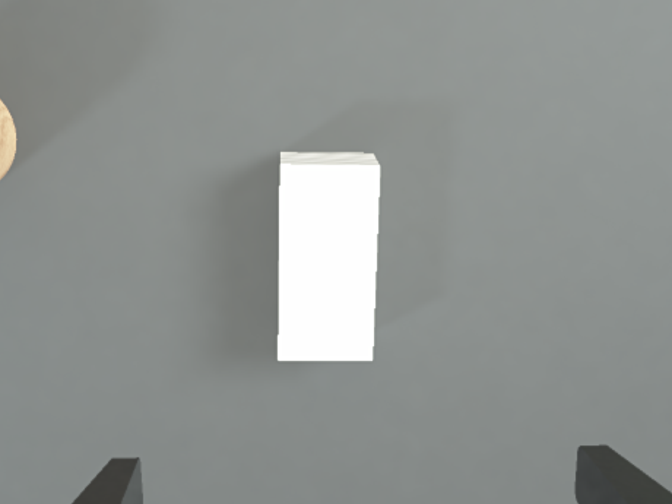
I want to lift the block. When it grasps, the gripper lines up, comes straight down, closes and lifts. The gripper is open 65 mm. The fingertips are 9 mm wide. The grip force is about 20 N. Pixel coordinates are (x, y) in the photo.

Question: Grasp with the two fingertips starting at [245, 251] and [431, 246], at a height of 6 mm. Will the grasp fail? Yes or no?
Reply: No
